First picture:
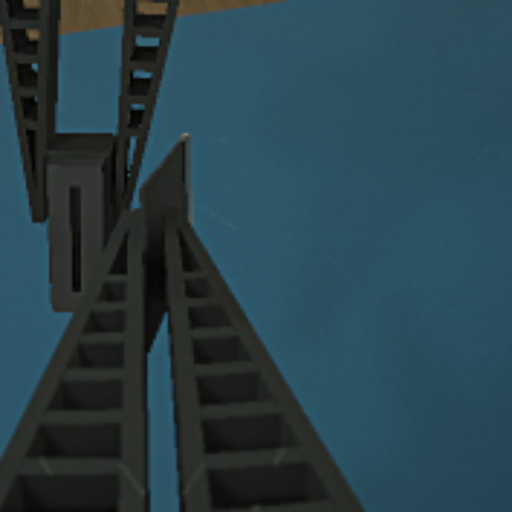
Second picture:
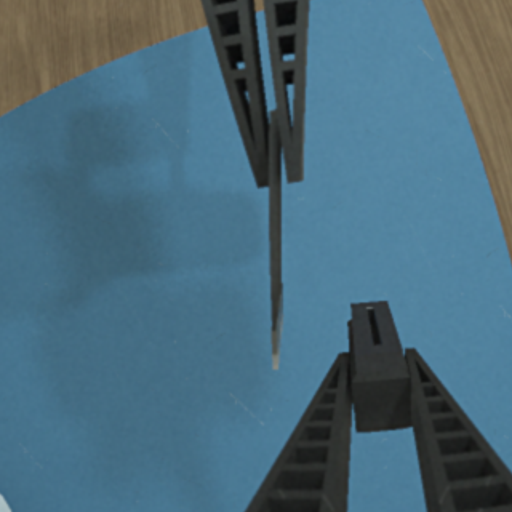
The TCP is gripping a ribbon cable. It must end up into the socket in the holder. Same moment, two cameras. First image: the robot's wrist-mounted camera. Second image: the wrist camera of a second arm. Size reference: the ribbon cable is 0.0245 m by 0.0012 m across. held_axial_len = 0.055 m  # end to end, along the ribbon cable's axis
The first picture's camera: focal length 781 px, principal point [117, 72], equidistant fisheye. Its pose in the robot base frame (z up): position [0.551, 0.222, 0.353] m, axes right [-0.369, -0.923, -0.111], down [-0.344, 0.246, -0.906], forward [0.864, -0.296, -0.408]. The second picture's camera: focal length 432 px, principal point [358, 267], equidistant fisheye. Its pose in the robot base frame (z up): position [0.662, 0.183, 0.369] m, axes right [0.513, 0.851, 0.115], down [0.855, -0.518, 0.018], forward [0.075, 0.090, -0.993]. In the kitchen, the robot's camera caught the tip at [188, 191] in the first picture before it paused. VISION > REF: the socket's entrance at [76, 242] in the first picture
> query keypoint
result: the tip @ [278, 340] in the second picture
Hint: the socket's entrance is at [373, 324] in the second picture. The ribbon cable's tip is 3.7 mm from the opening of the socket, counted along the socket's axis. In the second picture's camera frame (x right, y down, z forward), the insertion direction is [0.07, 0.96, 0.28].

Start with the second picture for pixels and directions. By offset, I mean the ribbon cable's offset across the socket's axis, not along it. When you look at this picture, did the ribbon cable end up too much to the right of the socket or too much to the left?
left

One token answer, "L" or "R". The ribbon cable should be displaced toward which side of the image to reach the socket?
R

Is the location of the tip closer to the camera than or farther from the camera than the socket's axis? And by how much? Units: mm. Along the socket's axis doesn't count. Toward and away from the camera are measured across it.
closer, 12.3 mm

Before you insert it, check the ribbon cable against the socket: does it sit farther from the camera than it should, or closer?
Closer

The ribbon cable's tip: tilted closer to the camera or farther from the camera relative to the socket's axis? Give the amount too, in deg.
farther, 7°

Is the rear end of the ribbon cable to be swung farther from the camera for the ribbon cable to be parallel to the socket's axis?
yes

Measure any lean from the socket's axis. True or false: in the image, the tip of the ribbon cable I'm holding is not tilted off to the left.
False

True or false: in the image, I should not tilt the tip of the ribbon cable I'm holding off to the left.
True

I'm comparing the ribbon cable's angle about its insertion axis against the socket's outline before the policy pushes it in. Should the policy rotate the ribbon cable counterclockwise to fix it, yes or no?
No.

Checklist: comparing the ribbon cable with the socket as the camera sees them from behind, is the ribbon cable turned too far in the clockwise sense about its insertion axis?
No
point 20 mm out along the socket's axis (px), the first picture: [62, 280]
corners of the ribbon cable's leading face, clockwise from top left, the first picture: [184, 132], [190, 132], [192, 247], [187, 247]
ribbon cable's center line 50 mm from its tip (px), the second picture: [276, 131]
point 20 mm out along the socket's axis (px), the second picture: [368, 254]
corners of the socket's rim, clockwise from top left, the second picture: [366, 307], [373, 307], [381, 344], [373, 344]
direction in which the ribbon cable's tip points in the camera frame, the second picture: [-0.05, 0.93, 0.38]
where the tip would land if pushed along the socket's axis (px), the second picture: [280, 353]
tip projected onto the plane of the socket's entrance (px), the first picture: [188, 185]
